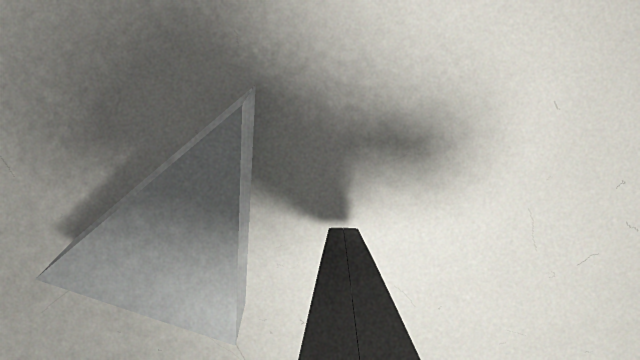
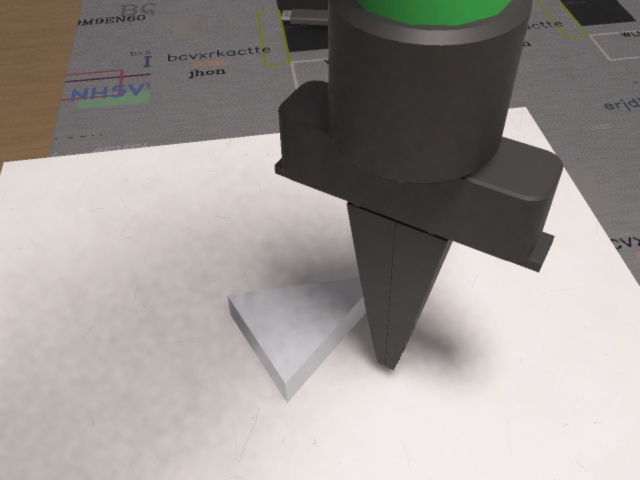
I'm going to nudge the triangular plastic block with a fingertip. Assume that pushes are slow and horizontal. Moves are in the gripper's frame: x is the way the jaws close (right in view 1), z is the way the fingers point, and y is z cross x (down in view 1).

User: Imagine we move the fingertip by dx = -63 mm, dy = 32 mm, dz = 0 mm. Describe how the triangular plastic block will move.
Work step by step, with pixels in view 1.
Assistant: The push goes from [342, 234] to [179, 296].
In view 1, it goes mostly left.
The center of mass is at [179, 240].
The push's line passes below the center of mass.
Pushing left, below the center of mass, turns it clockwise.
Answer: It slides, and turns clockwise by about 35° (seen from above).

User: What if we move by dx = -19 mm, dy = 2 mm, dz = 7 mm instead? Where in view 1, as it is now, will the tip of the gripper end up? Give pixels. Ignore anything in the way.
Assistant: [288, 226]
